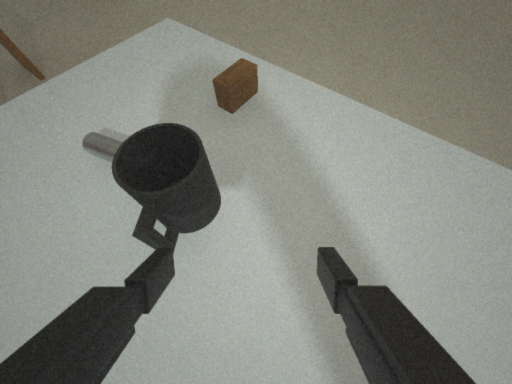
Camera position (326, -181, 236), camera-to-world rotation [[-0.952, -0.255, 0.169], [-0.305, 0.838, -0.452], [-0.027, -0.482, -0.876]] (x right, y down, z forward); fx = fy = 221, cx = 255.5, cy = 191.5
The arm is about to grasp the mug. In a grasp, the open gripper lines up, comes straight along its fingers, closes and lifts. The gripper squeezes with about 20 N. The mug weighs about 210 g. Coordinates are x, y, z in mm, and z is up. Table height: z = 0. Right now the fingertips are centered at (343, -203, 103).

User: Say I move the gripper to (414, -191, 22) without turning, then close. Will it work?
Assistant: No.
